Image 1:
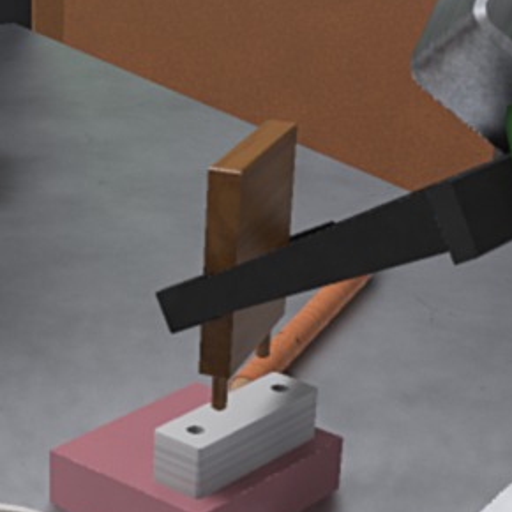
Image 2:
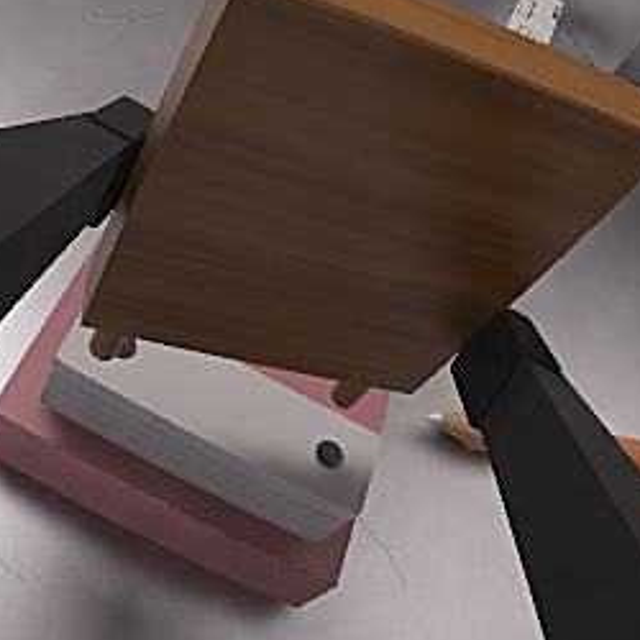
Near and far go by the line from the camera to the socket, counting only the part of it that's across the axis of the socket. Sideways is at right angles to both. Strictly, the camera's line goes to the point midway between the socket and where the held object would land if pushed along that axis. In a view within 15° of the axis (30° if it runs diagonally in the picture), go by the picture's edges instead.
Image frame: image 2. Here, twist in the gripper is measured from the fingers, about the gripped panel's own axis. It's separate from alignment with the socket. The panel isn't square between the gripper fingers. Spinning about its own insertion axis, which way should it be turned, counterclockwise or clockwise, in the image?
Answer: clockwise
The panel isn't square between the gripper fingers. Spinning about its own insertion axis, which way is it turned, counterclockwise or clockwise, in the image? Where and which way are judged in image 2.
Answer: counterclockwise
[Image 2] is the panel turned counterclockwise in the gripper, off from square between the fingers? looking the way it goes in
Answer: yes
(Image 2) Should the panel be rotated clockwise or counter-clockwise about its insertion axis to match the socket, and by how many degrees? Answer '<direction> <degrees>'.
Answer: clockwise 19.6
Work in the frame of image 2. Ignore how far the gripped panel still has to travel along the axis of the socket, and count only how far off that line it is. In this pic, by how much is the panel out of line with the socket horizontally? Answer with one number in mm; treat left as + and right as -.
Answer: +2 mm
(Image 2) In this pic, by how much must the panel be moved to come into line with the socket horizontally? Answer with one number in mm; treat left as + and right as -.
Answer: -2 mm
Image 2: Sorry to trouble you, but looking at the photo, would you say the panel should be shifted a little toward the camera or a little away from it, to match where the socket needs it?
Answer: away
